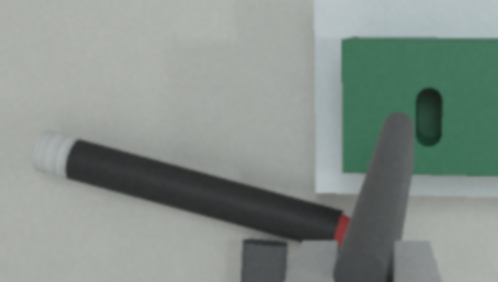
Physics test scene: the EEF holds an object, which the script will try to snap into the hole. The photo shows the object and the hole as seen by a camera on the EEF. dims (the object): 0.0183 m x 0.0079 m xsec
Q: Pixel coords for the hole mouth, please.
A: (428, 117)
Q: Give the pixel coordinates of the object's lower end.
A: (398, 146)
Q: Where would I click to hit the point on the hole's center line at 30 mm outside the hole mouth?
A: (425, 131)
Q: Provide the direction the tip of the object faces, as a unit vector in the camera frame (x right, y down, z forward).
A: [0.08, -0.31, 0.95]
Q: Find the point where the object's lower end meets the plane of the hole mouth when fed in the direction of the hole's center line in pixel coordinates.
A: (407, 123)
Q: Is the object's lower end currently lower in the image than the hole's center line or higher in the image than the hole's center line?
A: lower
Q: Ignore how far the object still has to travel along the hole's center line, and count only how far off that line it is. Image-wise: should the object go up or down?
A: Up
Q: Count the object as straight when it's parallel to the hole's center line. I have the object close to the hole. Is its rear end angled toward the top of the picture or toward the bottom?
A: Bottom
